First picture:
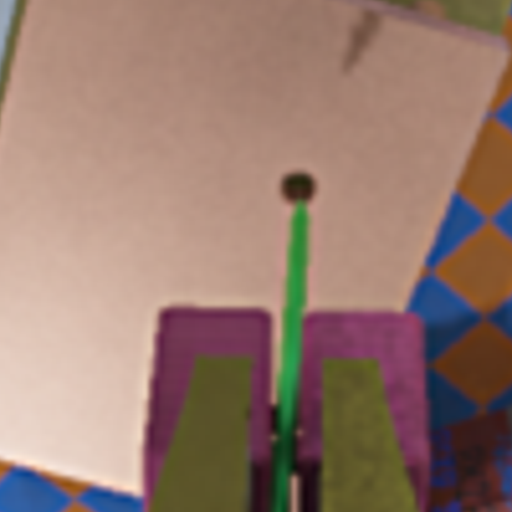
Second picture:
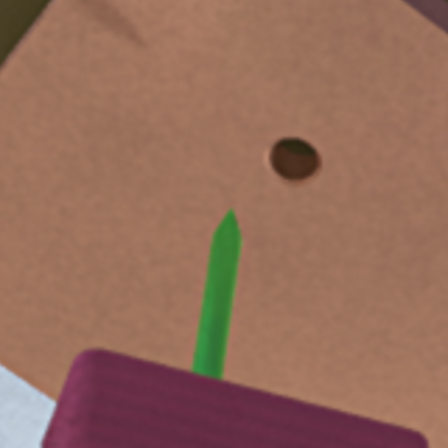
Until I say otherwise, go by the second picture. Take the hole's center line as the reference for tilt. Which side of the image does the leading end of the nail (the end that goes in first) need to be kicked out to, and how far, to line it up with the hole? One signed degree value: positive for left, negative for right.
-7°

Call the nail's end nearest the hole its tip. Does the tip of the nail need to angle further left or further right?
Further right

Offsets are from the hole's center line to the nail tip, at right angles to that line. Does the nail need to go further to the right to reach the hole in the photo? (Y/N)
Y

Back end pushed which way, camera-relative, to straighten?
Toward the camera.
